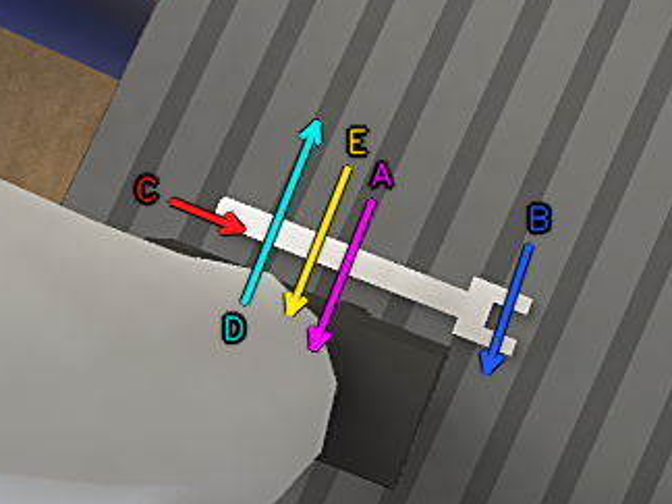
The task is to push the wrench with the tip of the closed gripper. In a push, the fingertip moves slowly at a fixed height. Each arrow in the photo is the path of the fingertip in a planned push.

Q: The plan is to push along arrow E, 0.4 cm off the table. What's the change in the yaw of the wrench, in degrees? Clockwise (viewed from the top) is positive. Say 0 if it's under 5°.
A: -36
